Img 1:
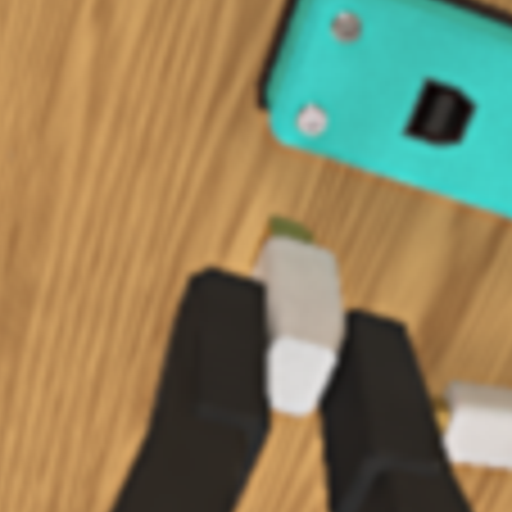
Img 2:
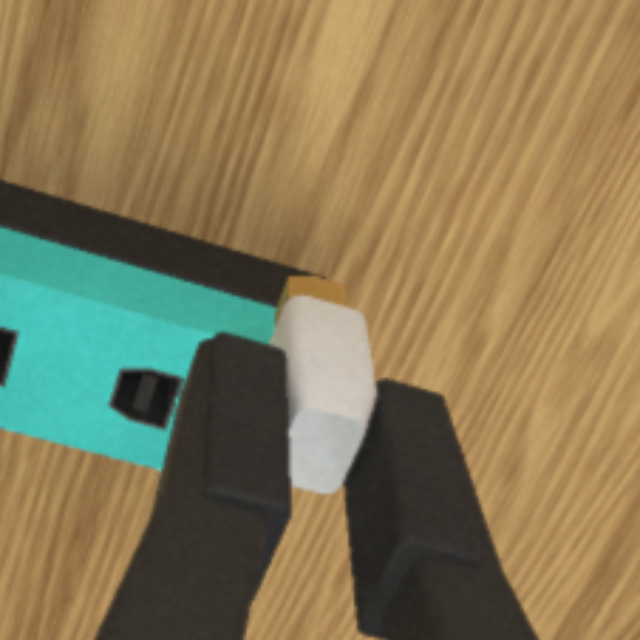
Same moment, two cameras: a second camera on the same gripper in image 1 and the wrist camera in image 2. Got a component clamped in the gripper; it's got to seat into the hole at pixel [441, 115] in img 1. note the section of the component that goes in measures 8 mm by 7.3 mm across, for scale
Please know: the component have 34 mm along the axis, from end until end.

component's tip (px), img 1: (284, 242)
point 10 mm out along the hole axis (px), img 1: (454, 140)
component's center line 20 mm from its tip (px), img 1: (289, 315)
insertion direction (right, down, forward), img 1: [-0.02, -0.53, 0.85]
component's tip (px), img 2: (308, 302)
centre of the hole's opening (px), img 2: (144, 396)
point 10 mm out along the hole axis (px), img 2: (138, 437)
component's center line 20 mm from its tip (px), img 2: (313, 382)
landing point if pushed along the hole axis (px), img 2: (307, 284)
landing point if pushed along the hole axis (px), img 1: (283, 228)
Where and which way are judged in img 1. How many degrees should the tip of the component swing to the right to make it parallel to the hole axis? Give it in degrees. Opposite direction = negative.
-1
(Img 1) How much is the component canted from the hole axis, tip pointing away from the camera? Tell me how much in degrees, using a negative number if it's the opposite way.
-2
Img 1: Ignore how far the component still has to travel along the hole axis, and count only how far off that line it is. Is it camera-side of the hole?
No.
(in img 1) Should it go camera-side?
Yes.
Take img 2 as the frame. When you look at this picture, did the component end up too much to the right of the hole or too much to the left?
right
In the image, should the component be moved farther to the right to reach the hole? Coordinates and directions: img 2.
No
